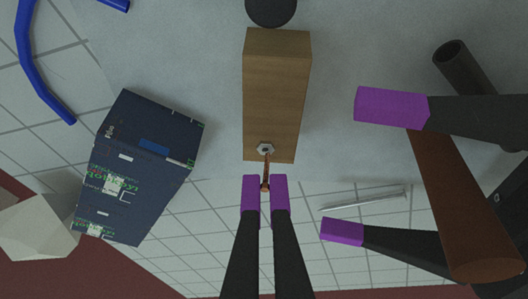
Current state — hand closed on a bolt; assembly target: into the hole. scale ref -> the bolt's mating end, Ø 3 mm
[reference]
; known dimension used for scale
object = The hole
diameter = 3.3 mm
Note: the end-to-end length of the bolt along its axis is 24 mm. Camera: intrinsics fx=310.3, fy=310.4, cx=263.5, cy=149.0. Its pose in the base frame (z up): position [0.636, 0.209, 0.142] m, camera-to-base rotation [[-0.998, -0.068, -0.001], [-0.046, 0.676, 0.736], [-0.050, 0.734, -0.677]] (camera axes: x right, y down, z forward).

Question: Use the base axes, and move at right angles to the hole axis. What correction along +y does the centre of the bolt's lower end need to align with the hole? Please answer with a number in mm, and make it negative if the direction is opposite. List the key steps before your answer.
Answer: Move right ≈ -1.4 mm, along [-1.00, -0.01, 0.00]
Move farther from the camera ≈ -2.7 mm, along [-0.01, 1.00, 0.00]
y: -1.4 × -0.01 + -2.7 × 1.0 = -2.7 mm
So: -2.7
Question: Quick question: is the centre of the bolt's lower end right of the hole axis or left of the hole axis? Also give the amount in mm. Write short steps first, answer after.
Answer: Tip at (267, 153), hole at (265, 150)
Gap along the axis ≈ 0.2 mm
Pushed straight in, it lands at (267, 153)
Its miss has a component of 2.5 px right
Scale that way ≈ 1.83 px/mm
Offset = 2.5 / 1.83 = 1.4 mm
So: right, 1.4 mm
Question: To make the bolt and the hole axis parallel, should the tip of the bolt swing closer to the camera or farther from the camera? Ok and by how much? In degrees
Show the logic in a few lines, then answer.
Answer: Tip at (267, 153)
20 mm back along its center line: (265, 184)
If it were straight, that would be at (266, 183)
The difference has a component of 1.1 px farther from the camera
At about 1.18 px/mm, that's 1.1 / 1.18 = 0.9 mm
Its tail end leans asin(0.9 / 20) = 3° that way, so its tip points closer to the camera
So: farther, 3°
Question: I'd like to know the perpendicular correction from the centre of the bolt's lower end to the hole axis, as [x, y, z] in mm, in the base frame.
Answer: [1.4, -2.7, 0.0]
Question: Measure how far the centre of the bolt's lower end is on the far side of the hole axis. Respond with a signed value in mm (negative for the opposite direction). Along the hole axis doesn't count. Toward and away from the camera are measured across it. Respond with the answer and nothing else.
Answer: 2.7
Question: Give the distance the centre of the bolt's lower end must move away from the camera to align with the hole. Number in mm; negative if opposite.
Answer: -2.7
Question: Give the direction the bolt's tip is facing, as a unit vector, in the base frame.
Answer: [-0.03, -0.05, -1.00]
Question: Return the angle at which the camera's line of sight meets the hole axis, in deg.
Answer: 47°
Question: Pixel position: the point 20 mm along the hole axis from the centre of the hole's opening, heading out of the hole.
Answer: (263, 179)
